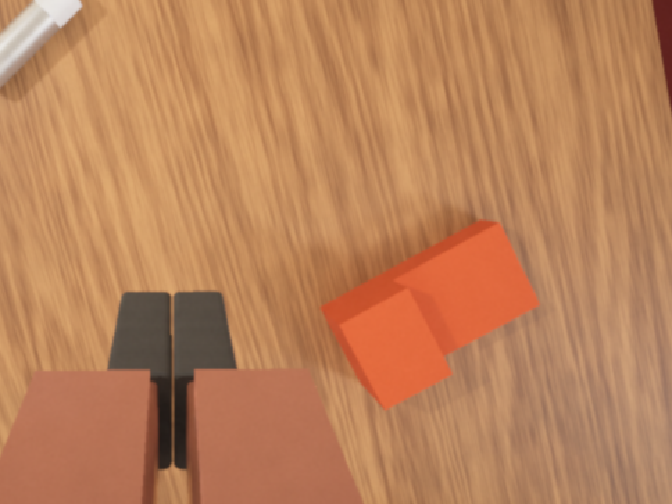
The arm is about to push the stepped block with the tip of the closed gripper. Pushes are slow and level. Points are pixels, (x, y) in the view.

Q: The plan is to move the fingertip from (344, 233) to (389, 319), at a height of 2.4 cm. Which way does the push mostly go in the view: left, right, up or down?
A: down

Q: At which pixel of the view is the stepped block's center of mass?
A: (416, 316)

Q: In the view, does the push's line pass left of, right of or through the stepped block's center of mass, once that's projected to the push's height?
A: Left of it

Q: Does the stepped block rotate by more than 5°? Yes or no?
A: Yes
